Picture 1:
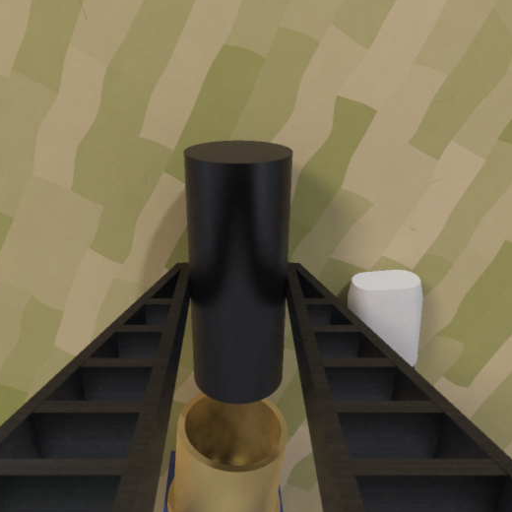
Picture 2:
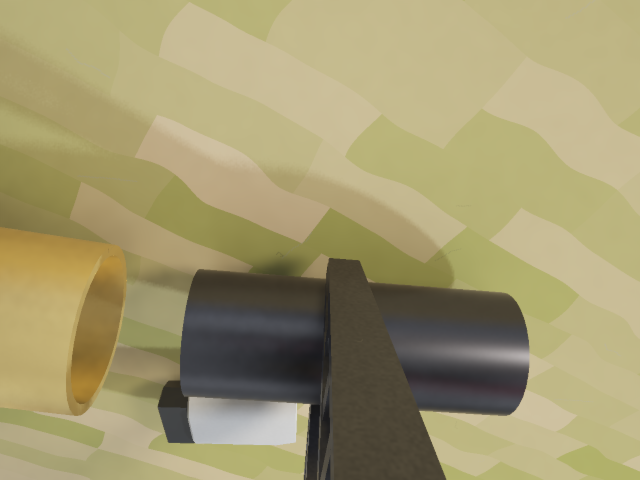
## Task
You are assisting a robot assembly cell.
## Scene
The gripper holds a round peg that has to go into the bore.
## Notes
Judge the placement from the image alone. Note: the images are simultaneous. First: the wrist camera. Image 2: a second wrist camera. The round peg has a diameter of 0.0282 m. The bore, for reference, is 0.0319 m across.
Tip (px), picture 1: (238, 372)
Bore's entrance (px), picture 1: (233, 425)
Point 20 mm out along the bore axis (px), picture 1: (239, 376)
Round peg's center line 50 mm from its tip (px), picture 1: (238, 226)
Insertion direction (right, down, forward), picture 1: [-0.10, 0.92, 0.39]
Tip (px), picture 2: (194, 331)
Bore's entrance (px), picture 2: (100, 327)
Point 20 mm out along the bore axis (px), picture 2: (193, 340)
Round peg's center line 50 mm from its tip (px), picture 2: (412, 346)
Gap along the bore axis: 19.6 mm
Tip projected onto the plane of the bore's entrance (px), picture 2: (104, 319)
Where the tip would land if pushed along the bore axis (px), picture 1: (232, 419)
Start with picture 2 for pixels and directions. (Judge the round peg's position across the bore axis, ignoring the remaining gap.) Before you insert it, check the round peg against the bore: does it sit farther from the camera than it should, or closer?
Farther
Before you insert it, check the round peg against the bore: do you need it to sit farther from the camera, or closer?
Closer
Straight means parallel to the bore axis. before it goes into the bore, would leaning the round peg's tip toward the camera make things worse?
no
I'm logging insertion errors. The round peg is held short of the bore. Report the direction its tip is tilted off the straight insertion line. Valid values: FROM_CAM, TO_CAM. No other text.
FROM_CAM
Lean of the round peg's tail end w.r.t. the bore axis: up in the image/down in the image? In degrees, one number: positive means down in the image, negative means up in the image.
-4
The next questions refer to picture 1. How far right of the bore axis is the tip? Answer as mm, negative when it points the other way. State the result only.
-0.4
